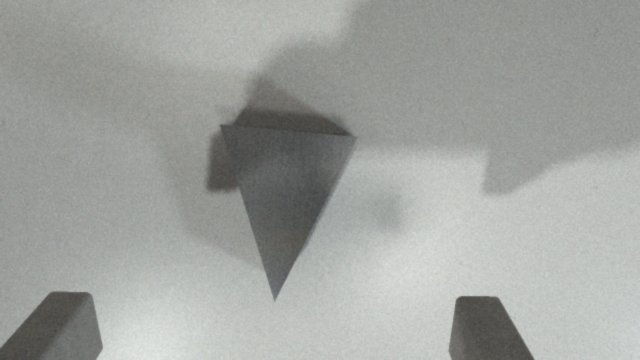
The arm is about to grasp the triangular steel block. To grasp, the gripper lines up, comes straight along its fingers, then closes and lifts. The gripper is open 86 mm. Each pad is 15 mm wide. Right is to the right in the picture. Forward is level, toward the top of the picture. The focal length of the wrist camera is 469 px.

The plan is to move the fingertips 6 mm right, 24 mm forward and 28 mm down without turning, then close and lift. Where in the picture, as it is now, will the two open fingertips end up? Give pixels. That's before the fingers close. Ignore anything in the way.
[157, 204] and [446, 207]

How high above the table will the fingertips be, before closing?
30 mm

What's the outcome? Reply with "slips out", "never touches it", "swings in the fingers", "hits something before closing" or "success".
never touches it

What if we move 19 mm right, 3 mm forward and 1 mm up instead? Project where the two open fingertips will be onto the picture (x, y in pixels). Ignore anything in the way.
[175, 311] and [532, 315]

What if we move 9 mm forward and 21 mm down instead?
[130, 261] and [432, 264]

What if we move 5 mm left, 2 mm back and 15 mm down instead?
[107, 306] and [419, 310]

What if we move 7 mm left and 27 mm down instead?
[118, 283] and [403, 286]
